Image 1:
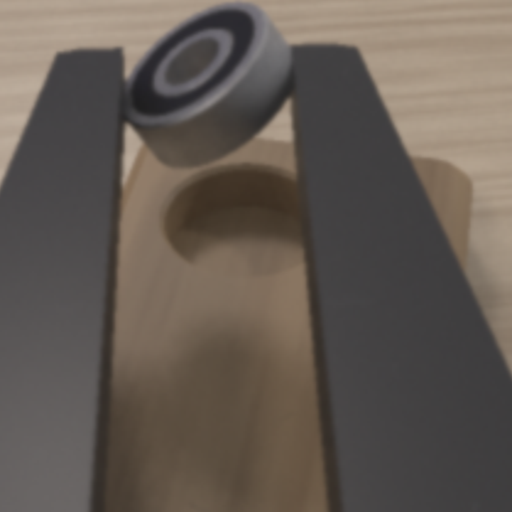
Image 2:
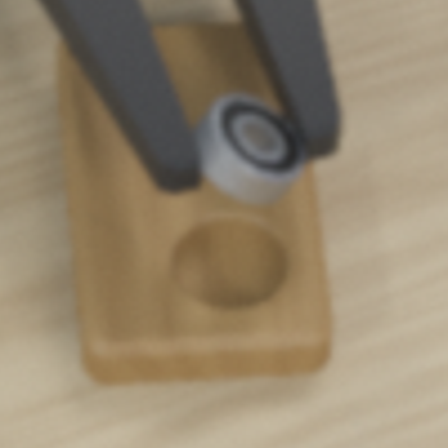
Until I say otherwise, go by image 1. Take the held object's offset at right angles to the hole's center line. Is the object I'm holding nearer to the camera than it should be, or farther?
It's nearer than it should be.
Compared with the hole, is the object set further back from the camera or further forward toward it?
Further forward
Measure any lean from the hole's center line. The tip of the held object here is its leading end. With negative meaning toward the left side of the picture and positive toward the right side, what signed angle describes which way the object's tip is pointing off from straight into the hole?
+32°
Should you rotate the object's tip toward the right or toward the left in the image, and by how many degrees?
Toward the left, 32°
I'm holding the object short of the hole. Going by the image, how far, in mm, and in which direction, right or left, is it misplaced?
2.0 mm, left
